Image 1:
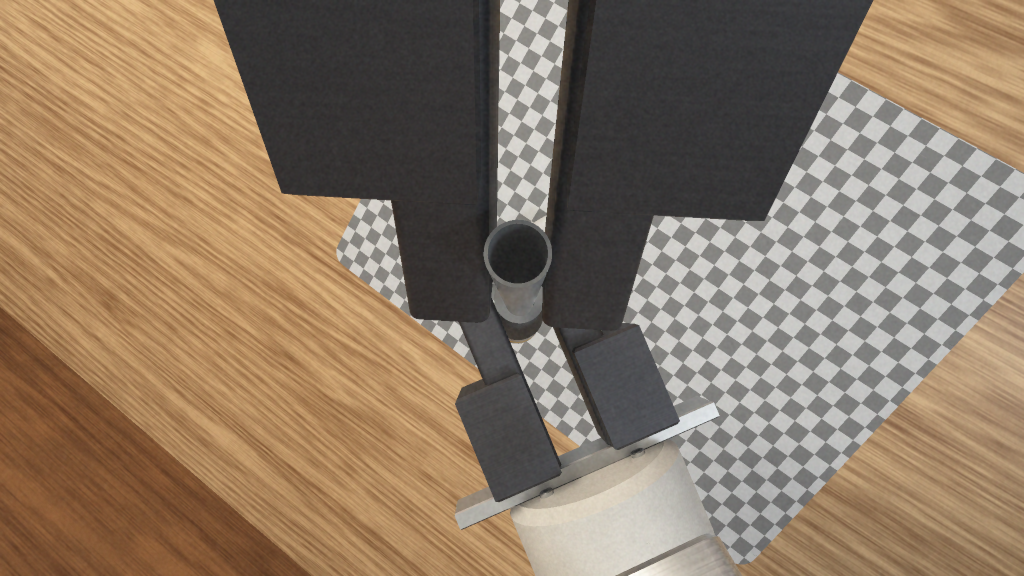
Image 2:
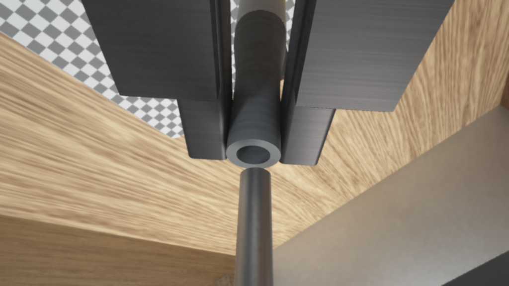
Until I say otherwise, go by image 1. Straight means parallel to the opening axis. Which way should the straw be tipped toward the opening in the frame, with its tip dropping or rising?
dropping

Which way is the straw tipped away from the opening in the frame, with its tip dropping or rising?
rising

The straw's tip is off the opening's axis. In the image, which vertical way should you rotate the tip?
Down

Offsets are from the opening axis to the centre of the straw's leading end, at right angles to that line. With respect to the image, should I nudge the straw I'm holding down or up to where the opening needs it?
up

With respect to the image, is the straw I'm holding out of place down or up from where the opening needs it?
down
